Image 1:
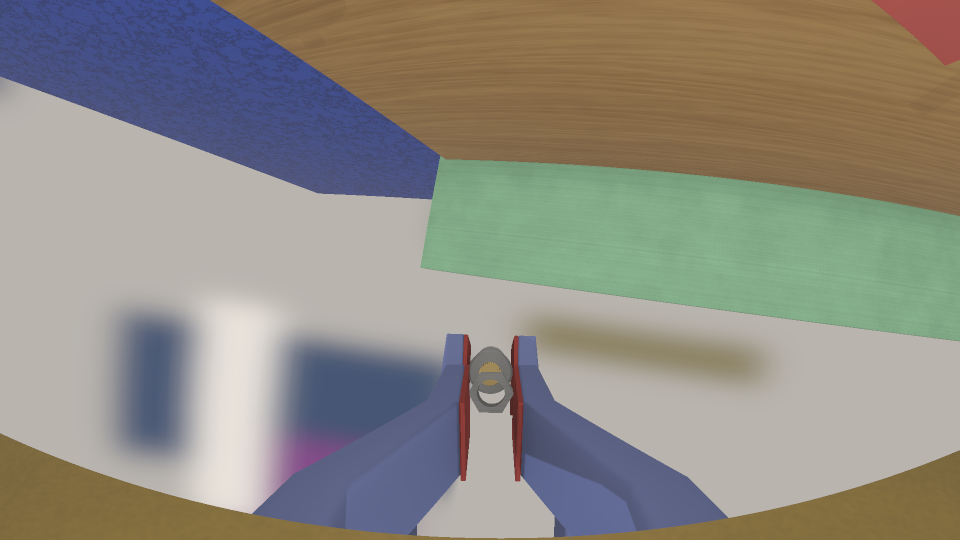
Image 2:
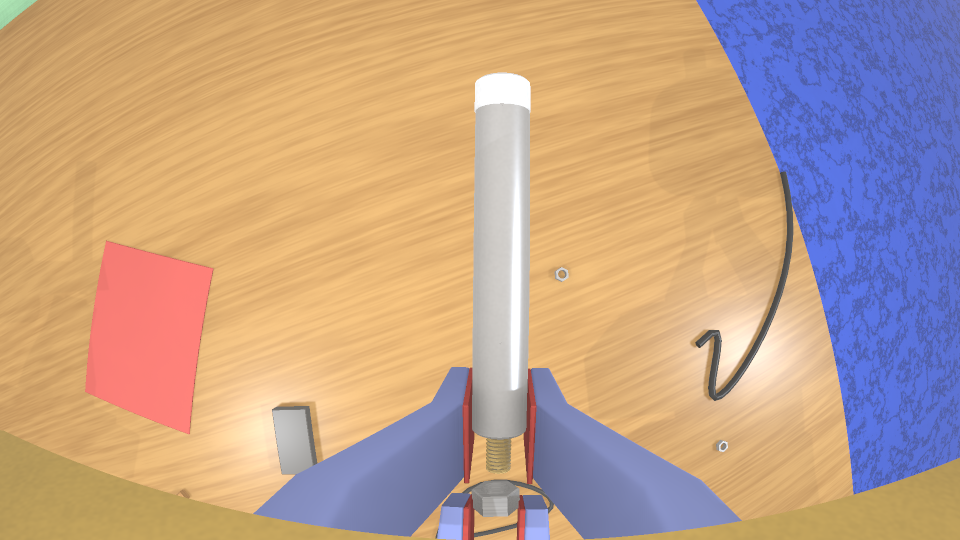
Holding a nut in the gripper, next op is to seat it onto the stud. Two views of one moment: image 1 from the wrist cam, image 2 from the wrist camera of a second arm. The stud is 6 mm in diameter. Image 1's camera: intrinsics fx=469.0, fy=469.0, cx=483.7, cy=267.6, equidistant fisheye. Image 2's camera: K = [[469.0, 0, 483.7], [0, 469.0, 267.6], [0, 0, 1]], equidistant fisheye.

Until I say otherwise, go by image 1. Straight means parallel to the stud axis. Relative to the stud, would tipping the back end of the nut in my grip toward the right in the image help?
Yes

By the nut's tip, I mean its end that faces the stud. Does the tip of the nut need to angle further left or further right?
Further left

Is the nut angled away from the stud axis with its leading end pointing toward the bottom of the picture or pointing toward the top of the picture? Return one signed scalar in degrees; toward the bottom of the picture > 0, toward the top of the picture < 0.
-2

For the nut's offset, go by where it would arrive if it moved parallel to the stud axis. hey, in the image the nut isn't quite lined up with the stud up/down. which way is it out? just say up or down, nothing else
down

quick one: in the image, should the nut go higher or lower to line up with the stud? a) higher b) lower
a
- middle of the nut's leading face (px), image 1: (492, 390)
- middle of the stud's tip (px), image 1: (490, 374)
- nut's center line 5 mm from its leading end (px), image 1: (490, 393)
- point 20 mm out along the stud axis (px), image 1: (489, 381)
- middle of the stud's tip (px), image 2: (498, 469)
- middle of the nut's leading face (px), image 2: (495, 488)
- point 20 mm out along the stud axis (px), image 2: (496, 538)
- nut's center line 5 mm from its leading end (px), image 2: (496, 506)
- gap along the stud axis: 3 mm
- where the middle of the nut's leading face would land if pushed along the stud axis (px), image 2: (495, 475)
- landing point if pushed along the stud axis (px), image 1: (492, 389)
